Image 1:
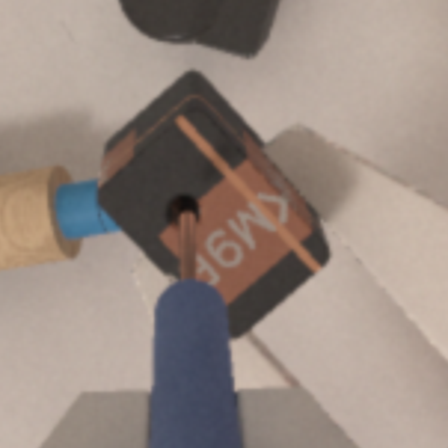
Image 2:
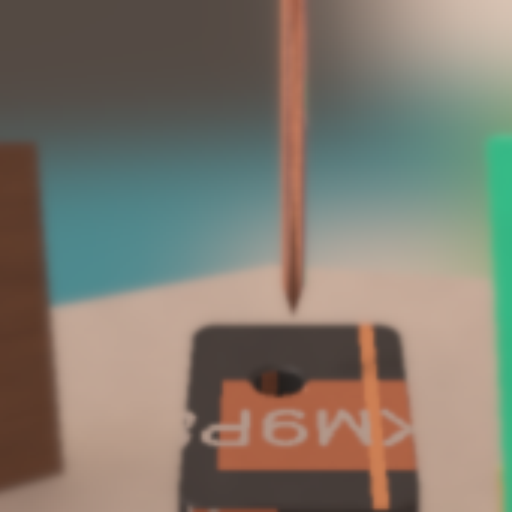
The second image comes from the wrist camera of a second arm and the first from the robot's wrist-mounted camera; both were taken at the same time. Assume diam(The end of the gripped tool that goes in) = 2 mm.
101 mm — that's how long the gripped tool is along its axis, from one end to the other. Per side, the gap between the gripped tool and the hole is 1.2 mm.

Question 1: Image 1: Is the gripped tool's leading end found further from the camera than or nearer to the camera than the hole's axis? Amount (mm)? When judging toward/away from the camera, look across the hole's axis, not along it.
1.5 mm nearer
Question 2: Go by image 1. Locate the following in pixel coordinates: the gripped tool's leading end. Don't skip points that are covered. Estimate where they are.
(186, 213)
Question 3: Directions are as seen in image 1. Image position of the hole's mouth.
(184, 212)
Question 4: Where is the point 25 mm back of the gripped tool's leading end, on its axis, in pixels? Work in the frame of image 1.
(189, 271)
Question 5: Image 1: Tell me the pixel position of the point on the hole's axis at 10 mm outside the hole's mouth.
(185, 233)
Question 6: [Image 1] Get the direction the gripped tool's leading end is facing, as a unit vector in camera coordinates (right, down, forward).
[-0.05, -0.19, 0.98]
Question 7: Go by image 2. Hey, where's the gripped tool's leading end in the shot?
(293, 315)
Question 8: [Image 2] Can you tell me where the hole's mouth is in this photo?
(278, 380)
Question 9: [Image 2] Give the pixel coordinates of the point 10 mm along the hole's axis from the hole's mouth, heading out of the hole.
(278, 278)
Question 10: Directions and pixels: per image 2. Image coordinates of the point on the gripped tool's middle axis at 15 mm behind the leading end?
(293, 153)
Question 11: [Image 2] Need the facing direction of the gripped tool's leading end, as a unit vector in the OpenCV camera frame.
[-0.02, 0.88, 0.48]
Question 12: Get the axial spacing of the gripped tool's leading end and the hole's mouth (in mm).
5.9
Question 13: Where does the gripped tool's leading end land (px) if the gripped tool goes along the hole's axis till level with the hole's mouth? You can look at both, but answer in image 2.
(292, 374)
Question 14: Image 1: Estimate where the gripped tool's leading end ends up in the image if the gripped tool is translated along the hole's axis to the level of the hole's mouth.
(186, 201)
